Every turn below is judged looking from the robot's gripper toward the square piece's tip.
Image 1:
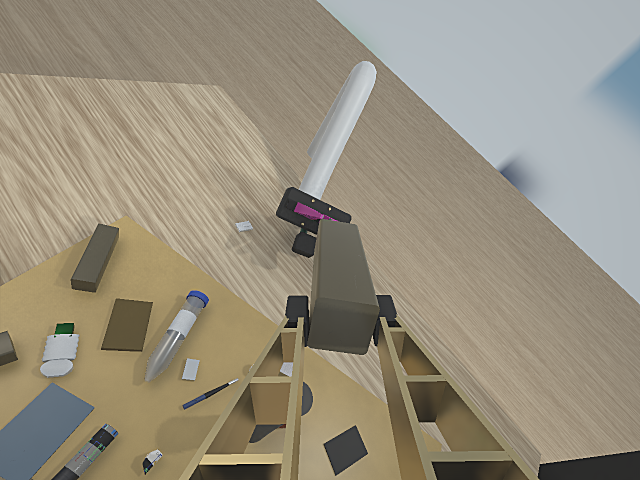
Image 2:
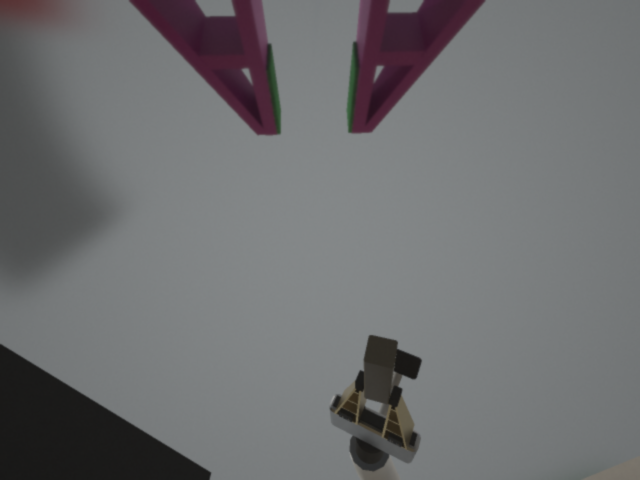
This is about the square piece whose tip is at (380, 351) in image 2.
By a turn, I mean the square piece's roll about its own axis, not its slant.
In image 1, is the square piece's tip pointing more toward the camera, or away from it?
away
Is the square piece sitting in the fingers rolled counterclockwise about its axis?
no
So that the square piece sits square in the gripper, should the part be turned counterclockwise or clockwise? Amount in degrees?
counterclockwise, 10°
